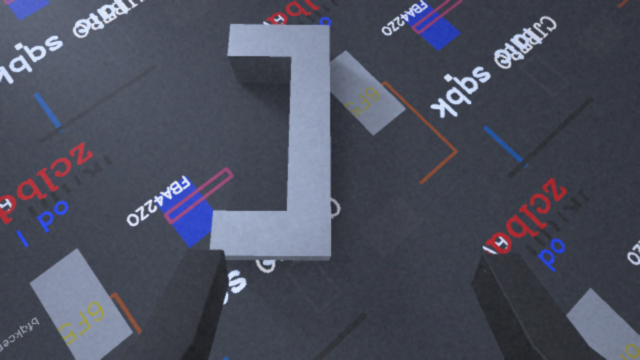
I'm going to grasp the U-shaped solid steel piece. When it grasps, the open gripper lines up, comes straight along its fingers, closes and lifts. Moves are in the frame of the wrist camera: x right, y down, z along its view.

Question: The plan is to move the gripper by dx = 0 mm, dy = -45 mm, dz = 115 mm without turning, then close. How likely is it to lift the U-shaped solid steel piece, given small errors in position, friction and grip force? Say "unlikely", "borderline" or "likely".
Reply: borderline
